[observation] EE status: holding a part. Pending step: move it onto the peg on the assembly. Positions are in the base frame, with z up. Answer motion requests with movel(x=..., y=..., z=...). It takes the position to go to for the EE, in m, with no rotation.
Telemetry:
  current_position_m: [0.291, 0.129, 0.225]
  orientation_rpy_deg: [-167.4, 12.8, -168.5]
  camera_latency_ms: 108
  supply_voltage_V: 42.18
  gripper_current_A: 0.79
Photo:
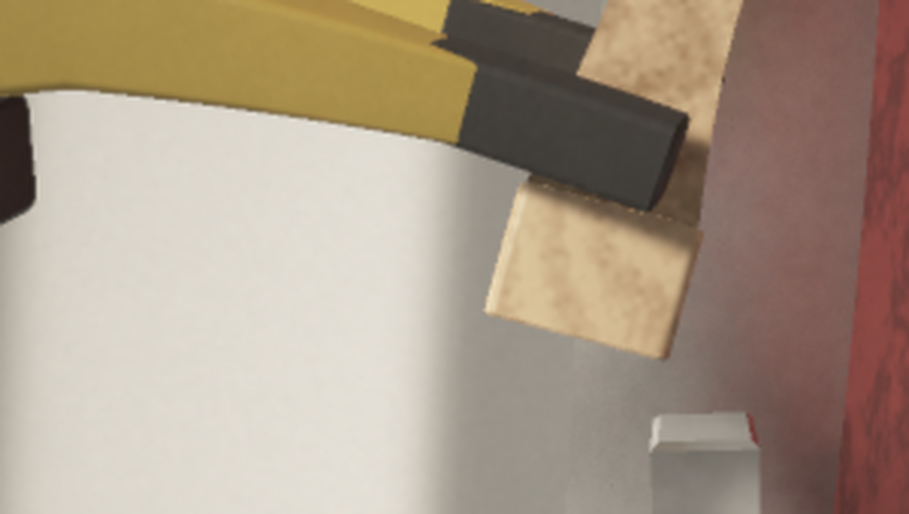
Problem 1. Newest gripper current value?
0.79 A

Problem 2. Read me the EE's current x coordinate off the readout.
0.291
